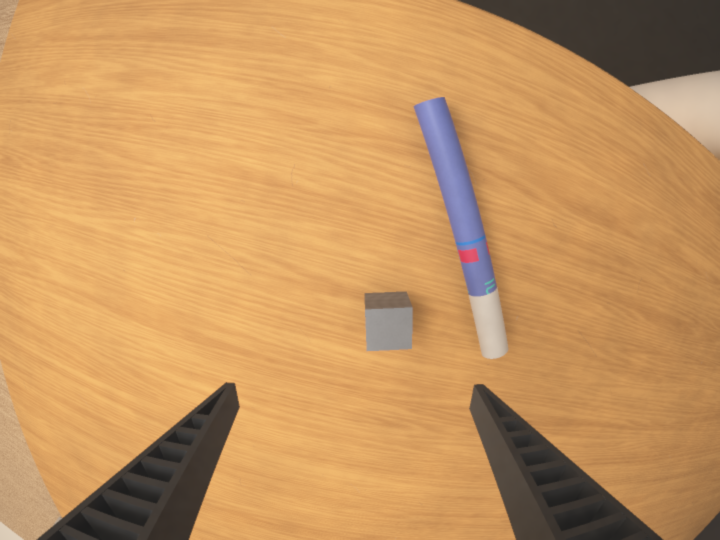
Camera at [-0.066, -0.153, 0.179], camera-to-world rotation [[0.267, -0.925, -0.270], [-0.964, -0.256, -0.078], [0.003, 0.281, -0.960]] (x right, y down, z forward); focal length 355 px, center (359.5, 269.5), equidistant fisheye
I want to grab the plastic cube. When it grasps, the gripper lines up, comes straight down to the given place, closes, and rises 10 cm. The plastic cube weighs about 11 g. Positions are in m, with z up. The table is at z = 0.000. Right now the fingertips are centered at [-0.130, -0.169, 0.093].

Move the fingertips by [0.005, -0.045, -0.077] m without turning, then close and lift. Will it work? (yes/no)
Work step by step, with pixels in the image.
Open fingertips: [372, 318] and [507, 316]
Their height above the table: 0.015 m
Way in: a finger hits the plastic cube at [366, 315].
Answer: no

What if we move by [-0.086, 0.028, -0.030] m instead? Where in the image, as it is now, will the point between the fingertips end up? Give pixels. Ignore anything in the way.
[256, 476]

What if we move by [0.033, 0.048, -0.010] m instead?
[227, 248]

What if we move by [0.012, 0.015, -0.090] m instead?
[334, 267]

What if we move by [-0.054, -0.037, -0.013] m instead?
[405, 490]

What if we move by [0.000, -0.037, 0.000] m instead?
[464, 420]

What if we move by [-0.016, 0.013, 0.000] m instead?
[302, 427]

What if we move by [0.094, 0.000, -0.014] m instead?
[441, 89]
